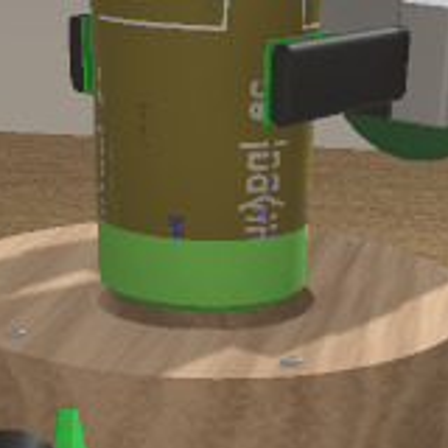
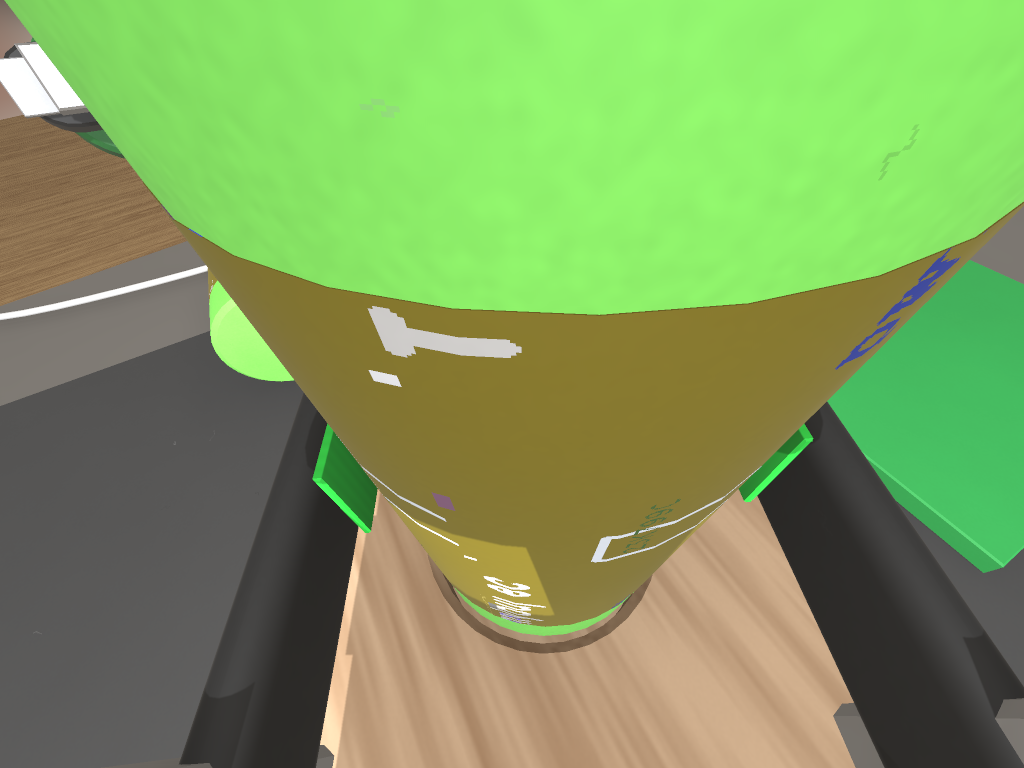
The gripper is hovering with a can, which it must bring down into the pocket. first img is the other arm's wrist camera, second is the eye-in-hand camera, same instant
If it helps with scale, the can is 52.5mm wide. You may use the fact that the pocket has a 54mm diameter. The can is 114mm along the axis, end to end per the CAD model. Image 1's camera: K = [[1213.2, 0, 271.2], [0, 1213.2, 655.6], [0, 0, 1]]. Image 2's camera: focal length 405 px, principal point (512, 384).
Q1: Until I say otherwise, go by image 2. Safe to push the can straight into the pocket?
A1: Yes. It's lined up and straight, so guide it straight in.
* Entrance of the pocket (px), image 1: (202, 294)
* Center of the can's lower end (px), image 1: (202, 284)
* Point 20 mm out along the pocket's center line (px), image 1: (203, 214)
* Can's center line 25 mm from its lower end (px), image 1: (203, 181)
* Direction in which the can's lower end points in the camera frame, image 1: [-0.04, 0.85, 0.53]
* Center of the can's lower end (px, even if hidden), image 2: (540, 513)
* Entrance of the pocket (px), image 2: (539, 516)
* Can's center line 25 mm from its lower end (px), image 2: (542, 469)
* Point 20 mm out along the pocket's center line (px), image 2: (540, 483)
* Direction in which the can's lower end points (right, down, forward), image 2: [0.04, 0.60, 0.80]
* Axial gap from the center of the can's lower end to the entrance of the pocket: 2.6 mm
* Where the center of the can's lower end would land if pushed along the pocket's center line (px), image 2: (540, 516)
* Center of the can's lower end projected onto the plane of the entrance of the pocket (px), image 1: (202, 294)
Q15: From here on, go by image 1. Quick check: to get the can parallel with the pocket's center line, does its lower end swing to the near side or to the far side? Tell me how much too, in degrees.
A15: Far side, 1°
